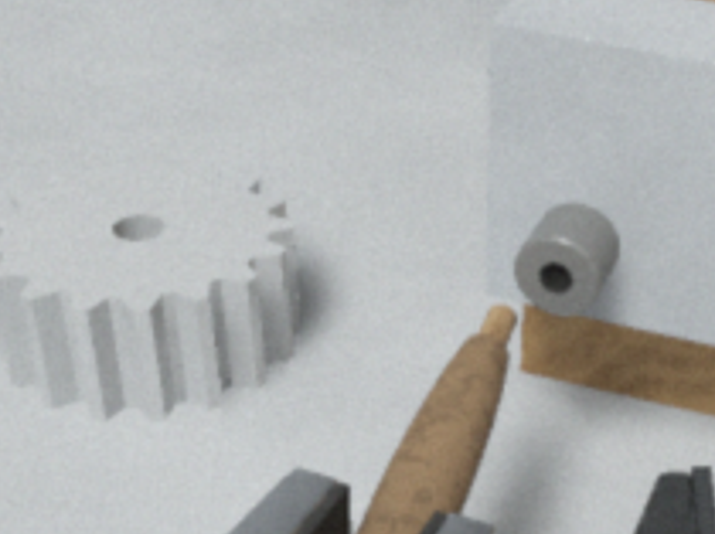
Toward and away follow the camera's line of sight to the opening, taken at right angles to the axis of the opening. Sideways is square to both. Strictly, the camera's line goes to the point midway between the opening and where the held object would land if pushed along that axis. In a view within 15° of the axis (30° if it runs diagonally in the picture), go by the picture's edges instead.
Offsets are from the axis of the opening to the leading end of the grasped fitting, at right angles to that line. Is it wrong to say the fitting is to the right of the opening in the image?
Yes
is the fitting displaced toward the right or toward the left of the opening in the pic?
toward the left
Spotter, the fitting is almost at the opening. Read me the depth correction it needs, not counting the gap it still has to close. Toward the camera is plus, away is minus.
+8.0 mm
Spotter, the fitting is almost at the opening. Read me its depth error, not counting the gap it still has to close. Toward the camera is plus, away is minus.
-8.0 mm
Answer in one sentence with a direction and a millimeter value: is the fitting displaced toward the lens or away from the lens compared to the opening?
It is displaced 8.0 mm away from the lens.
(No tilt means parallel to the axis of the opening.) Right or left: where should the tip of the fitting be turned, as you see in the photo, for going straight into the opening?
right
